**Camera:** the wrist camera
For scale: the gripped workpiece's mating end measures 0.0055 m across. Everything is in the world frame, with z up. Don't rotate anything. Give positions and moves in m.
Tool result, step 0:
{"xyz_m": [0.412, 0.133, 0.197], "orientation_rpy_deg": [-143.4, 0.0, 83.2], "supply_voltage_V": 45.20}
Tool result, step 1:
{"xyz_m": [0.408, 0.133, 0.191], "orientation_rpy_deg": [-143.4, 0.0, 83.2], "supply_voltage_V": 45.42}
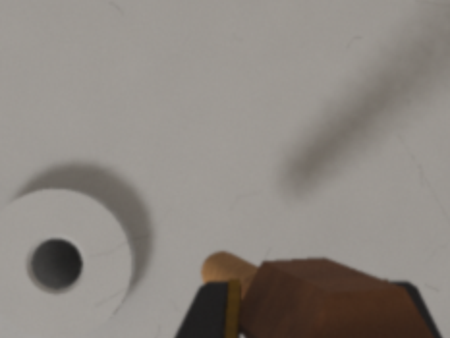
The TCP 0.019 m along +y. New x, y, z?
[0.408, 0.152, 0.191]
